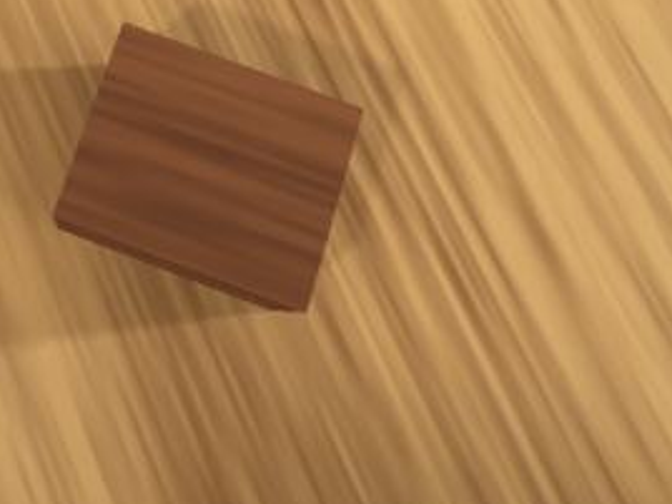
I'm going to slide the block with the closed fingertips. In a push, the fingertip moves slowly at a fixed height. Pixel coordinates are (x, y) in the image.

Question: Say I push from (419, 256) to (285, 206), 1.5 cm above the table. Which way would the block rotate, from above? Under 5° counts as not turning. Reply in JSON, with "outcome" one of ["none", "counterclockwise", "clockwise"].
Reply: {"outcome": "none"}
